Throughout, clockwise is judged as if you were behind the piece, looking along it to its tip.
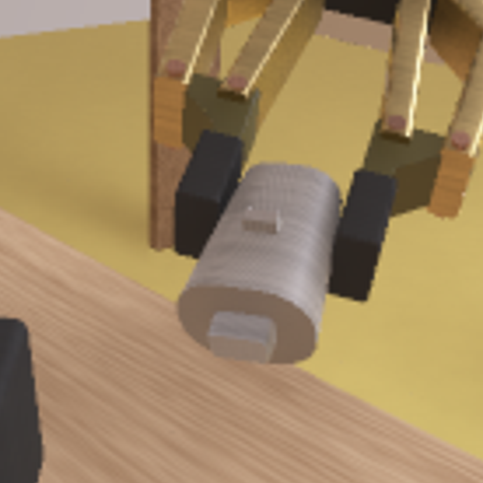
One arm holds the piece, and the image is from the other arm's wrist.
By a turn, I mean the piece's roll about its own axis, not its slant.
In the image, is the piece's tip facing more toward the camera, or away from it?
toward
